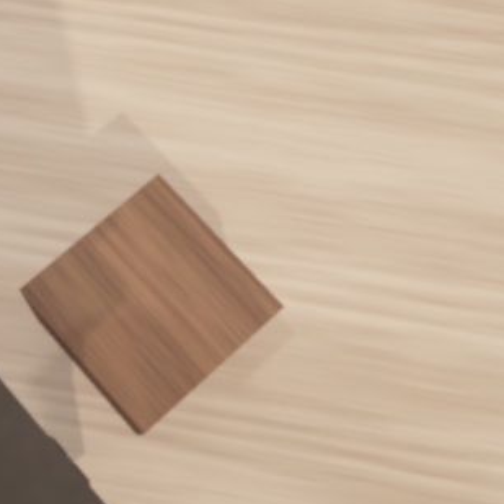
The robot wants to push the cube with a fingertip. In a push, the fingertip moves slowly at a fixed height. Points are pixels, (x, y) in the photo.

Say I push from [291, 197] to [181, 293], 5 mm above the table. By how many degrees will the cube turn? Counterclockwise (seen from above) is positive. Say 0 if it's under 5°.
0
